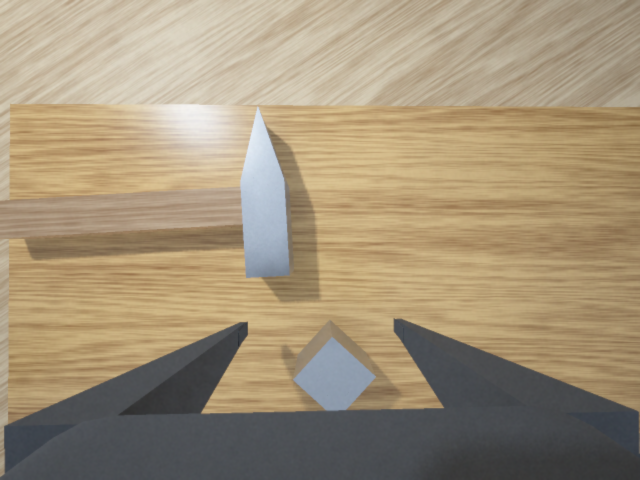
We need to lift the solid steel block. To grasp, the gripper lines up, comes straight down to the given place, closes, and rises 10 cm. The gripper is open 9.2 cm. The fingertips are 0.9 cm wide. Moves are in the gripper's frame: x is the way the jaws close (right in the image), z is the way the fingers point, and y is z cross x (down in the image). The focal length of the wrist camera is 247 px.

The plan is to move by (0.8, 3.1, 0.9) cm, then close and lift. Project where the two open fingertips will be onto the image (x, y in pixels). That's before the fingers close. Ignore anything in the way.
(264, 369) and (401, 366)

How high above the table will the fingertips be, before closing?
2.2 cm

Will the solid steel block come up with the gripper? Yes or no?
Yes

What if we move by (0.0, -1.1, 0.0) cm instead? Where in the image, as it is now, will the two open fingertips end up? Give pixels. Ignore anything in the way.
(247, 311) and (393, 308)

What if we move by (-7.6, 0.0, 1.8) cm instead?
(147, 321) and (278, 318)
